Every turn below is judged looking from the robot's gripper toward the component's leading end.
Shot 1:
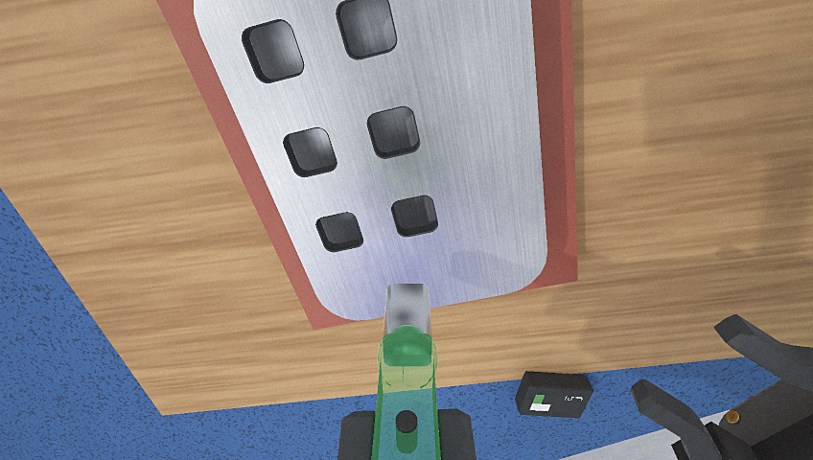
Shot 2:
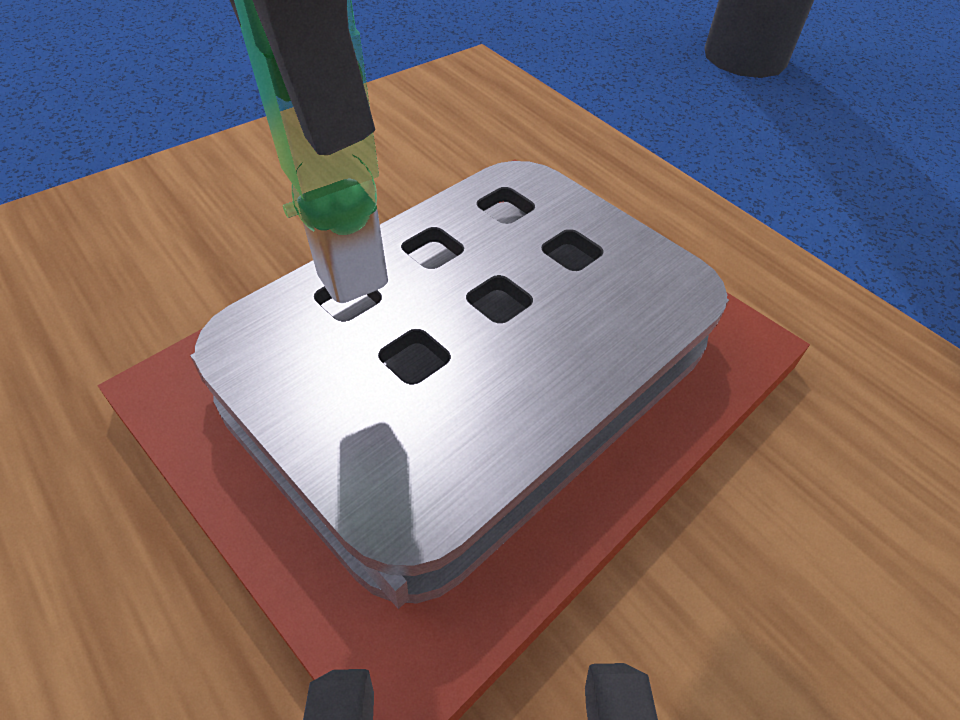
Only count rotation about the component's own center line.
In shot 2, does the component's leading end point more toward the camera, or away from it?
Away

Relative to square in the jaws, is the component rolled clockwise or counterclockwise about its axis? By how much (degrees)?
0°
